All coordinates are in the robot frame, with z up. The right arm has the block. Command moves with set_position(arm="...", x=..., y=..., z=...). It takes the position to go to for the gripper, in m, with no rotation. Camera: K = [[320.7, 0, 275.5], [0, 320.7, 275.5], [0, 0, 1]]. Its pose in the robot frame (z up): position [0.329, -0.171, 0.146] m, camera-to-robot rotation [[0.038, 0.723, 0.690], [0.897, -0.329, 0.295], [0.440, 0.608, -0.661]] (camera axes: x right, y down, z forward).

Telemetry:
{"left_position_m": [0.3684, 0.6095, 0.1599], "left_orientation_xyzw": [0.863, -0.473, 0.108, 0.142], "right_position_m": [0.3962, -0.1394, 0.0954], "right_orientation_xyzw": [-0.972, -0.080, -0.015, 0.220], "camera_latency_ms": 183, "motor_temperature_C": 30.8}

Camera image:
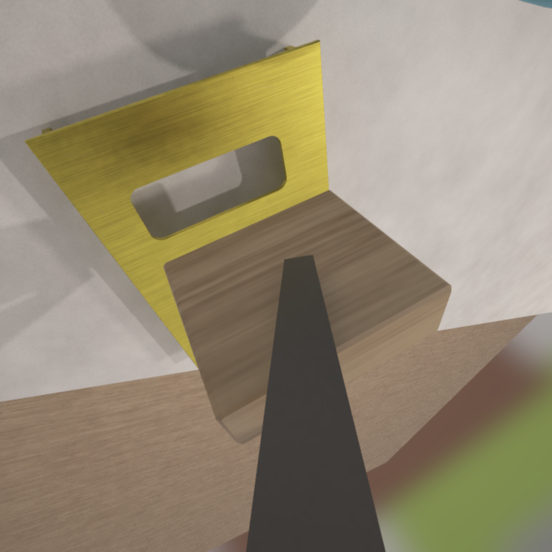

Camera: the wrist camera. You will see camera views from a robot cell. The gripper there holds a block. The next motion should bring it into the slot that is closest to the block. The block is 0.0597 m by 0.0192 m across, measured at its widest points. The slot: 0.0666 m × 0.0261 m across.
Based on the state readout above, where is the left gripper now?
[0.3684, 0.6095, 0.1599]
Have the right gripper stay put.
set_position(arm="right", x=0.3962, y=-0.1394, z=0.0954)
